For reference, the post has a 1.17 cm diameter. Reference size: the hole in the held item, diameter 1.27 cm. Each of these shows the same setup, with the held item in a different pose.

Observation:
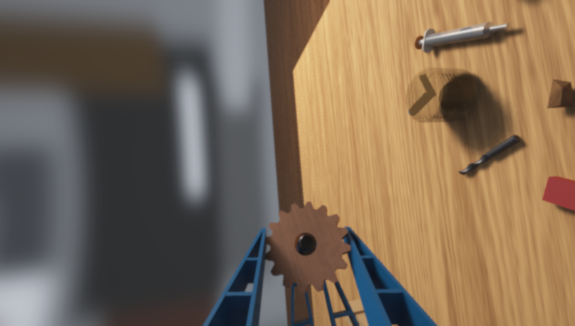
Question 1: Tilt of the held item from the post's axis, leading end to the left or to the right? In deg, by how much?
right, 9 degrees

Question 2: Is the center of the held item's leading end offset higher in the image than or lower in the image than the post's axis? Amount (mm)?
lower, 4.2 mm
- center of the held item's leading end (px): (307, 245)

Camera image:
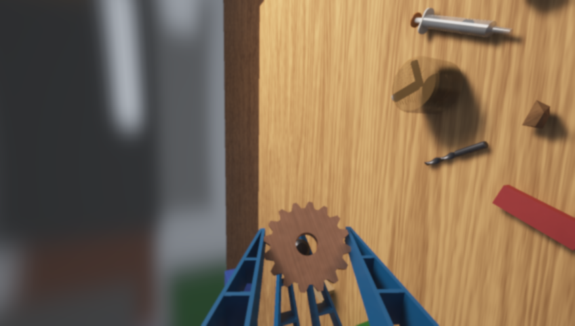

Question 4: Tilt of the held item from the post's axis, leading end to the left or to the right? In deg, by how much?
right, 11 degrees

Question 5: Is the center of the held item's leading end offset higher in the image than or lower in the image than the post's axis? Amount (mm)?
higher, 2.7 mm
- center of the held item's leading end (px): (306, 245)

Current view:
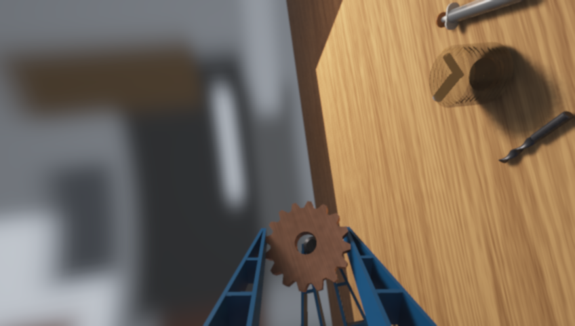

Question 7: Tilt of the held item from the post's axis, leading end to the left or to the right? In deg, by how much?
right, 1 degree
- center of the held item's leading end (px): (307, 245)

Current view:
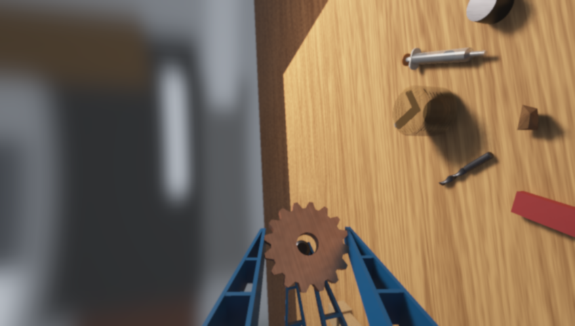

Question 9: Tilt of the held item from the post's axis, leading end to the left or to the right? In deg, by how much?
left, 5 degrees

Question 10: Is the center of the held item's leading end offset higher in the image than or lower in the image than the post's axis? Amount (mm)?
lower, 2.0 mm
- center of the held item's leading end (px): (305, 245)

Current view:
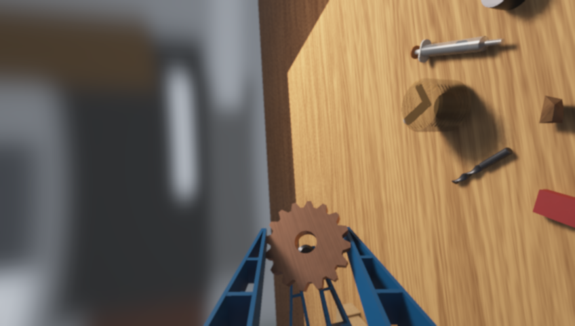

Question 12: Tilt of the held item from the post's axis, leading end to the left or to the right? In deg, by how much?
right, 13 degrees

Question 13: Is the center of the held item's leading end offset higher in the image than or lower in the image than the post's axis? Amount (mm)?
higher, 3.1 mm
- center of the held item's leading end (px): (307, 245)

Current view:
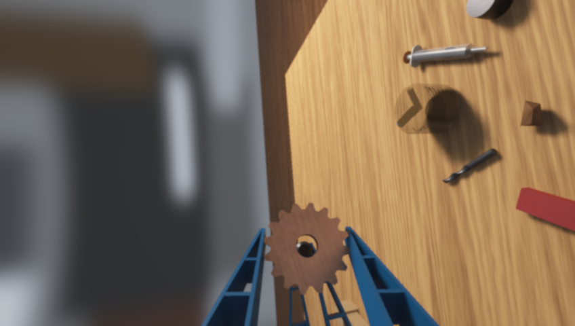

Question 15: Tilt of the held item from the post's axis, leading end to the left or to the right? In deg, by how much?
left, 2 degrees

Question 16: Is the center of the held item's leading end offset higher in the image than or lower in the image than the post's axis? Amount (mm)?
lower, 1.8 mm
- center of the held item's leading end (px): (305, 246)

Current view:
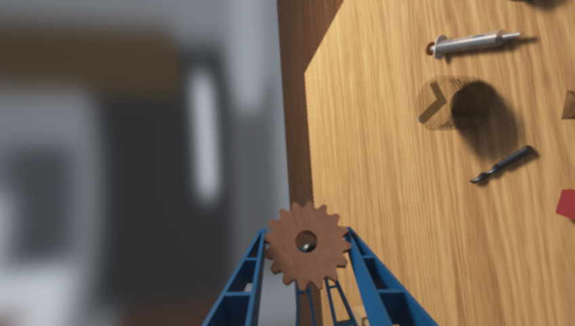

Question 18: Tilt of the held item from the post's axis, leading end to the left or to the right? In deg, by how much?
right, 1 degree

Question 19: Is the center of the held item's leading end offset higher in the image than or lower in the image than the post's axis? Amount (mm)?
higher, 1.3 mm
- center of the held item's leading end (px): (306, 245)

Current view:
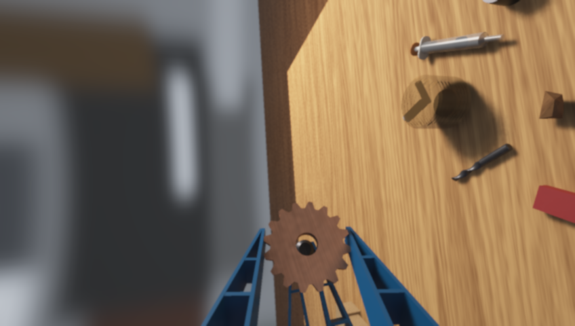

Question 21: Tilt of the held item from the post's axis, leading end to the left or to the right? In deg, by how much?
0 degrees

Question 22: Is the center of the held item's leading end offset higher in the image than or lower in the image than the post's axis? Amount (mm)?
0.0 mm
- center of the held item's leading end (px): (306, 245)
